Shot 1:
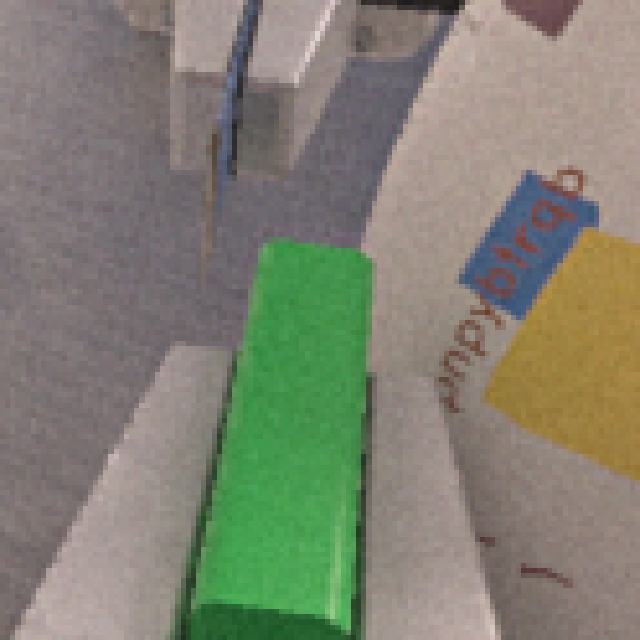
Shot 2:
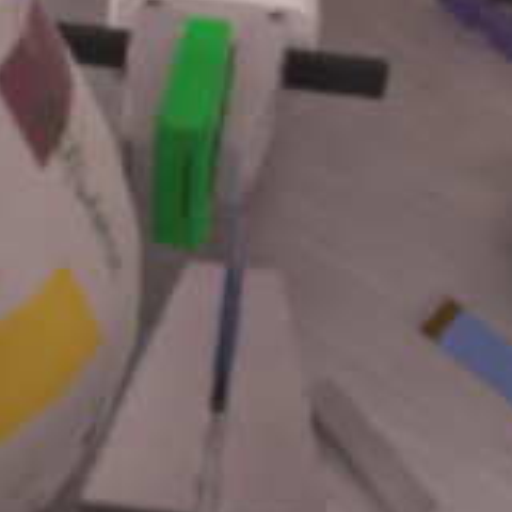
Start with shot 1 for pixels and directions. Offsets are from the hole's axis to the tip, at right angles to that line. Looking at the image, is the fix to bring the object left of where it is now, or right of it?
The fix is to bring it right.

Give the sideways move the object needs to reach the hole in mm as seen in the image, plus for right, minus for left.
+13 mm

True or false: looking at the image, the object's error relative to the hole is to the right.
False

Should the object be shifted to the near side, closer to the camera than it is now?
No

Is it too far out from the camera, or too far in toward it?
Too far in toward the camera, 6 mm.
